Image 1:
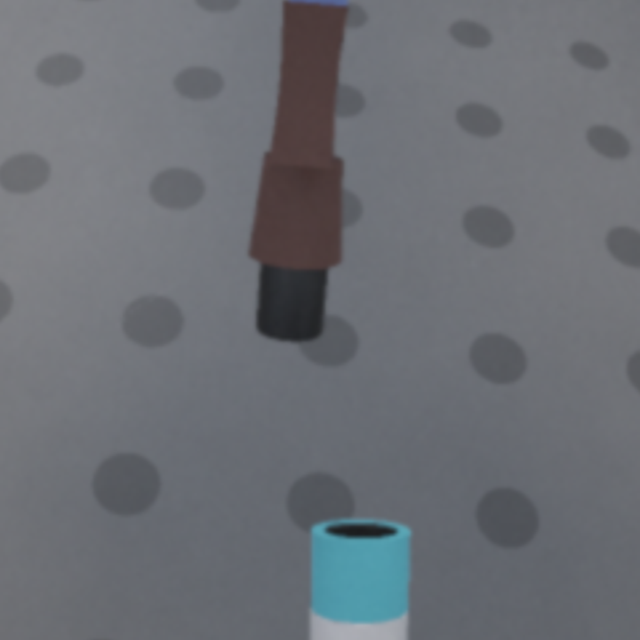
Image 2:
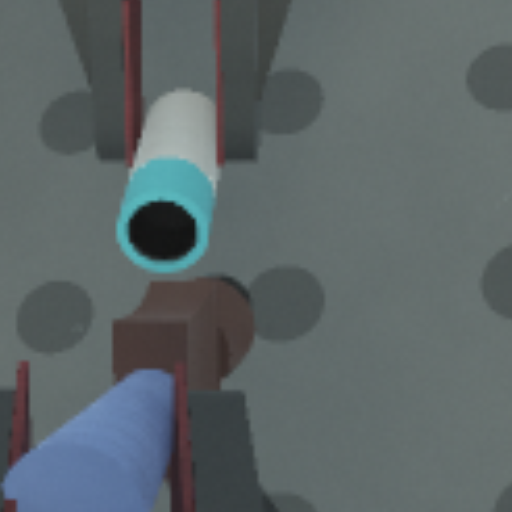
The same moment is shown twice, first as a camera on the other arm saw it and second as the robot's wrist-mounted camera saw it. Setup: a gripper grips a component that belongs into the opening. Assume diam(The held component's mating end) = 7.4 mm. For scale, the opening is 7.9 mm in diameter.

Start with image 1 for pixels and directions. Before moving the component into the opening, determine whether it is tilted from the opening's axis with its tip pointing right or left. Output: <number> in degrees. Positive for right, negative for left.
-4
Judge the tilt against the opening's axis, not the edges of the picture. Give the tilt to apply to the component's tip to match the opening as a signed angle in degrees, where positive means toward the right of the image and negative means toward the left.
+4°
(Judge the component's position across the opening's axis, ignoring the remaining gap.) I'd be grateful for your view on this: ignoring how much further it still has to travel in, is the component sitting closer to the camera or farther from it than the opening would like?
closer
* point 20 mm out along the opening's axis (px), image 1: (364, 354)
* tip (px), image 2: (218, 307)
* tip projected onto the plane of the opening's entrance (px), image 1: (286, 534)
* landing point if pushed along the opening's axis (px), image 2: (230, 210)
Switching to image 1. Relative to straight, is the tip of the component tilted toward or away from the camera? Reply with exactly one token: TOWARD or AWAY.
AWAY
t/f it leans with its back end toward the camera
true
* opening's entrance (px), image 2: (162, 232)
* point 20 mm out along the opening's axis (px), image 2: (143, 318)
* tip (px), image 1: (289, 331)
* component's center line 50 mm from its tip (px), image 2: (108, 462)
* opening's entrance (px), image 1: (361, 530)
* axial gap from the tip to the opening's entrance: 22 mm
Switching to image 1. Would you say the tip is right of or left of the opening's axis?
left
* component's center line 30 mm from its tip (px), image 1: (313, 51)
